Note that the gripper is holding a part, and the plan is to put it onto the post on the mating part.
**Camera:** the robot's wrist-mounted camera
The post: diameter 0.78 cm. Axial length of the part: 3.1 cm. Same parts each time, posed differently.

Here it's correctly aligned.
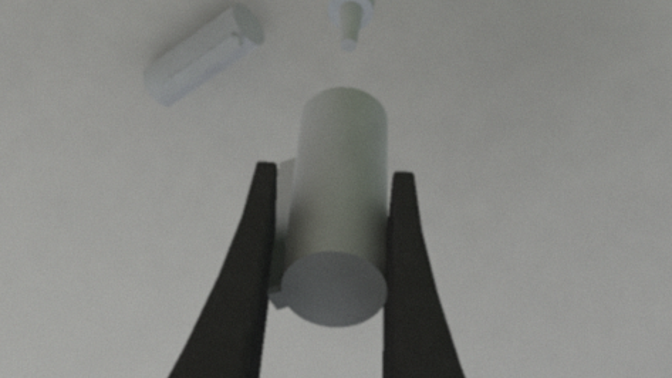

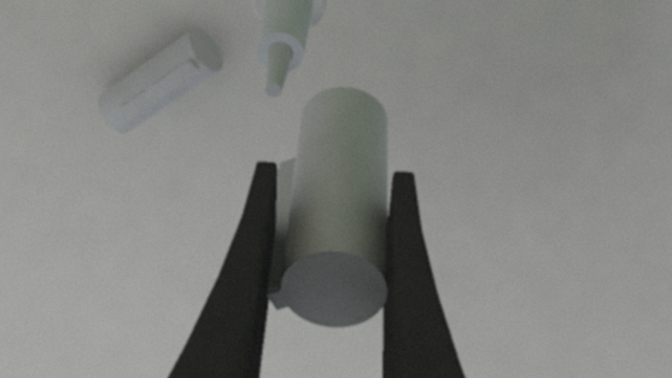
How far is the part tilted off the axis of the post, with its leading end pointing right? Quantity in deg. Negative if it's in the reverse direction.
-1
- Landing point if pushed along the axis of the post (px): (346, 92)
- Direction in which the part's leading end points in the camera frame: [0.08, -0.56, 0.83]

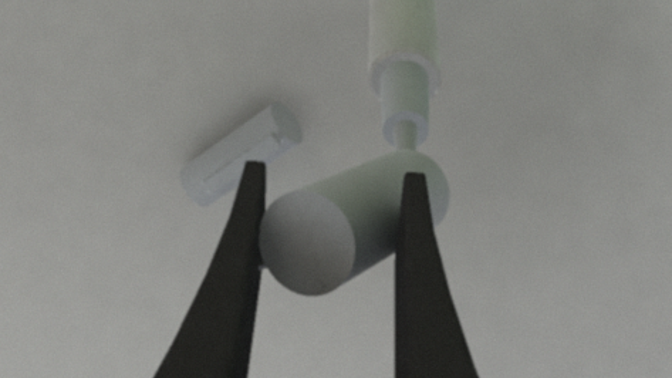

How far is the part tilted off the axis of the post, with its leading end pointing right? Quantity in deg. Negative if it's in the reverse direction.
21
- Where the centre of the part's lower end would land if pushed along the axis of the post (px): (407, 145)
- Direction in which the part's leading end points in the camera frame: [0.46, -0.08, 0.89]

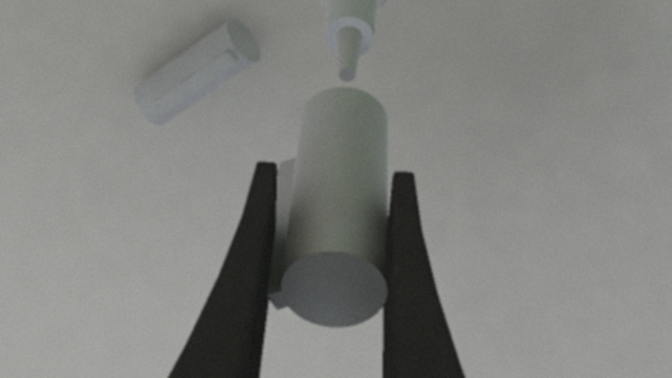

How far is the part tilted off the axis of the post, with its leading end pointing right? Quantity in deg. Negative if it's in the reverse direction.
0
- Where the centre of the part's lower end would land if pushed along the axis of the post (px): (345, 89)
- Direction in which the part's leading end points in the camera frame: [0.08, -0.56, 0.83]

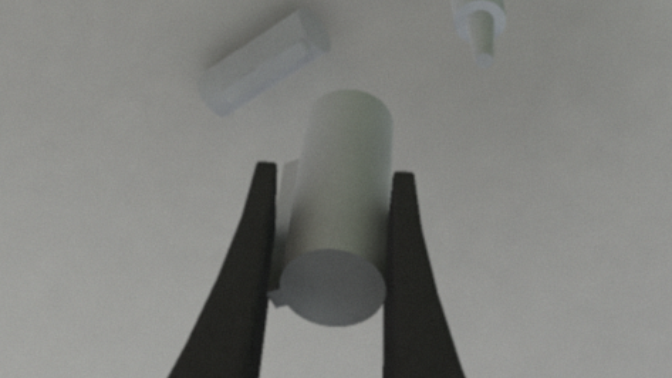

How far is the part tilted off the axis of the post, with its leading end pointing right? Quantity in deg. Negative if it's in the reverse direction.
2
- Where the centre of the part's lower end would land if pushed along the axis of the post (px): (350, 113)
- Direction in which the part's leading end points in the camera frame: [0.11, -0.54, 0.83]

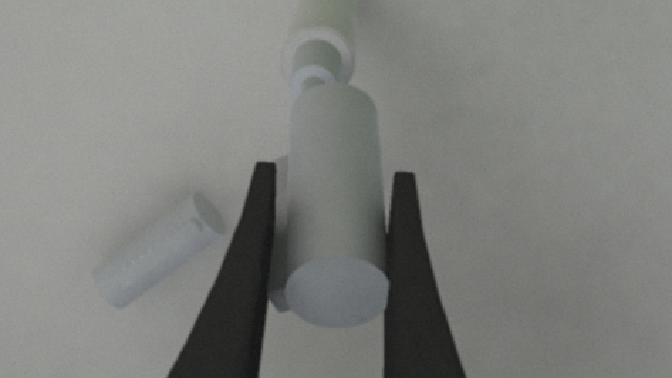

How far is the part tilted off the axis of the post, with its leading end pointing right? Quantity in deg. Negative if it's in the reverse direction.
-4
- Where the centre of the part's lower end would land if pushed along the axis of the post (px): (334, 110)
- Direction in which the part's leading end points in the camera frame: [0.02, -0.59, 0.80]

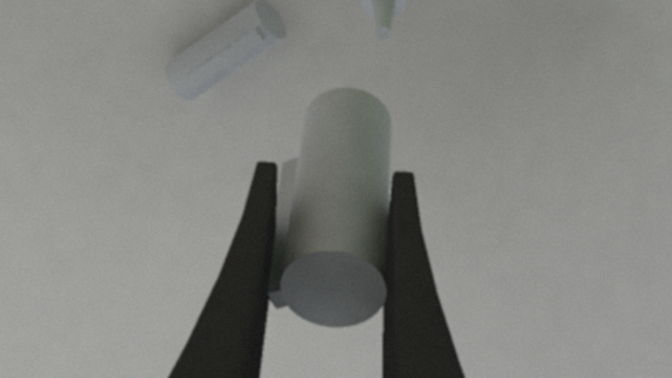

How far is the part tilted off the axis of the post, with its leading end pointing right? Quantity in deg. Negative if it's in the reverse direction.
1
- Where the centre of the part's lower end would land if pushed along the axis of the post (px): (352, 29)
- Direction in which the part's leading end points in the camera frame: [0.10, -0.55, 0.83]
